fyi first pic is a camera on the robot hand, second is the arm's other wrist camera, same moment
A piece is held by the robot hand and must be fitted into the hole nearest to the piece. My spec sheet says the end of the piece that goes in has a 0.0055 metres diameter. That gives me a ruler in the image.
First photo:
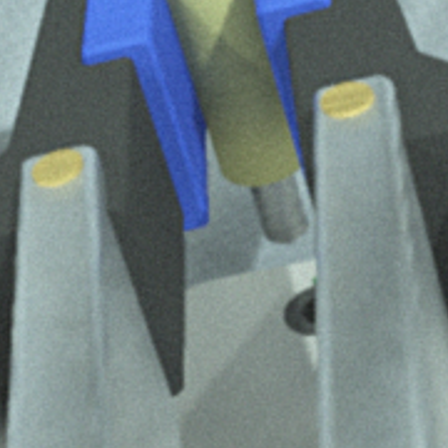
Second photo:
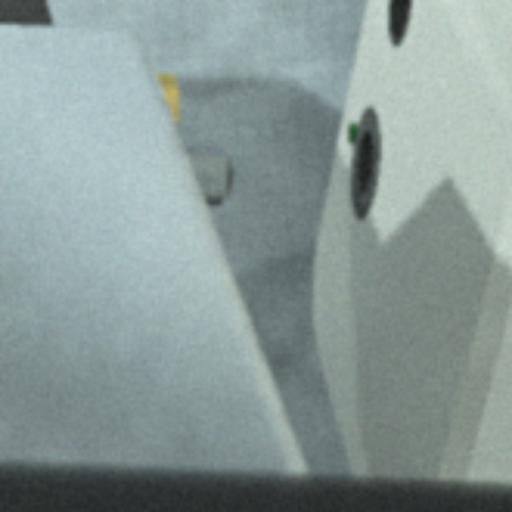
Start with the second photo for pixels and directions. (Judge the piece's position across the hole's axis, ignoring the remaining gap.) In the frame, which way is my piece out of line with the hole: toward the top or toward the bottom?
bottom
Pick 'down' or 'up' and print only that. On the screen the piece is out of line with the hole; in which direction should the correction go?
up
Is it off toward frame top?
No
